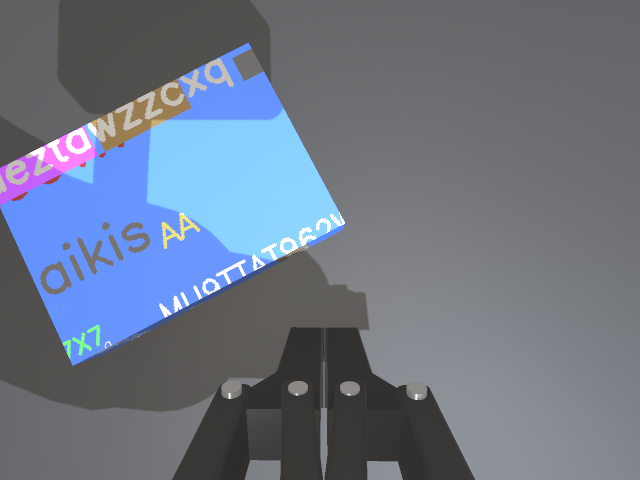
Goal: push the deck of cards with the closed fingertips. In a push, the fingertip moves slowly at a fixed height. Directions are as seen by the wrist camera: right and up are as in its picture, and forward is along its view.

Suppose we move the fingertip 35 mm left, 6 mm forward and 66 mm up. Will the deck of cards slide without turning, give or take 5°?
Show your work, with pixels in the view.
The push goes from (324, 347) to (215, 138).
In the view, it goes mostly up.
The center of mass is at (174, 204). Projected to the push's height, it's at (170, 202).
The push's line passes right of the center of mass.
Pushing up, right of the center of mass, turns it counterclockwise.
Answer: No.
